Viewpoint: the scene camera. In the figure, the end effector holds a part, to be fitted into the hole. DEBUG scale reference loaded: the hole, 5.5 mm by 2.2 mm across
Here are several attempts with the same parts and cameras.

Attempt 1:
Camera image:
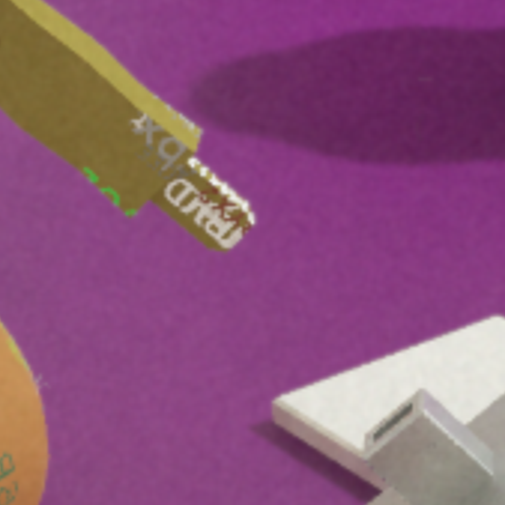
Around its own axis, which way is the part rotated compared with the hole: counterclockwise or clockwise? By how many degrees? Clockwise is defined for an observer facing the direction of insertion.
0°

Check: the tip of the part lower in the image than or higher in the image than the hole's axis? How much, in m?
0.0032 m higher

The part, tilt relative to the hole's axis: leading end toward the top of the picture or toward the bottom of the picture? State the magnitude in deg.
3° up

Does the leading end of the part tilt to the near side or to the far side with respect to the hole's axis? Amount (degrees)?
3° to the near side

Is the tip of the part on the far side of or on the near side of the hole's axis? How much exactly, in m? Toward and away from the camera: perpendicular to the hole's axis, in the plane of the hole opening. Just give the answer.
0.0008 m to the near side
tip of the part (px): (240, 236)
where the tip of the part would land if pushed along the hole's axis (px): (416, 399)
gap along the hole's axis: 0.0243 m

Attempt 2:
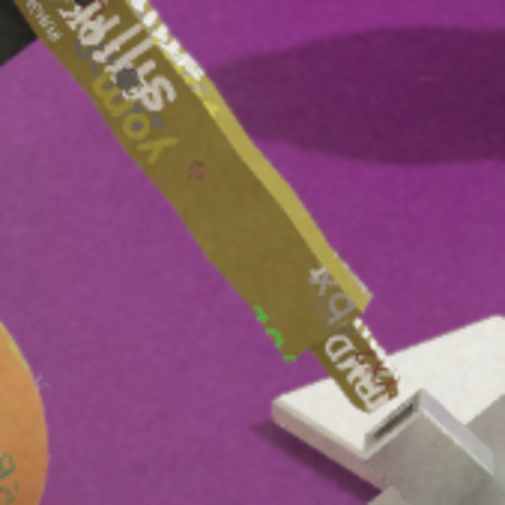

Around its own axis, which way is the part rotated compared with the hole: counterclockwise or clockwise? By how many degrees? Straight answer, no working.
1° clockwise

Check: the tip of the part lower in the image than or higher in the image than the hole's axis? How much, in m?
0.0011 m higher

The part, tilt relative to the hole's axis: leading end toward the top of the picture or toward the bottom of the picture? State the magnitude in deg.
10° down

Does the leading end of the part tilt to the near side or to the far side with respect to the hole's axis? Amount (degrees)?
9° to the near side

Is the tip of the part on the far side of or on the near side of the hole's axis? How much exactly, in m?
0.0028 m to the far side
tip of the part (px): (385, 402)
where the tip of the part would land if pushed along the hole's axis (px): (391, 407)
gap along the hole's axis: 0.0008 m

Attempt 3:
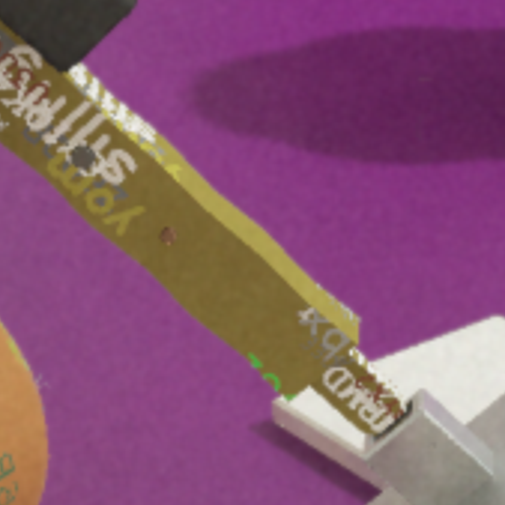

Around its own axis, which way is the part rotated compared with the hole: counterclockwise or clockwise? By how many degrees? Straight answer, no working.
0°

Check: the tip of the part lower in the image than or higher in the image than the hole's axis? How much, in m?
0.0000 m

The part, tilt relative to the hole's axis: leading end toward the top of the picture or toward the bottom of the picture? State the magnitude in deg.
0°

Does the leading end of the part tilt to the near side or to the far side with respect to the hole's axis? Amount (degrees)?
0°

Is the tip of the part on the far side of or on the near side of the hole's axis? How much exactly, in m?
0.0000 m
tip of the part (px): (390, 420)
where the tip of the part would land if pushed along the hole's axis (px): (391, 421)
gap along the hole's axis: 0.0002 m
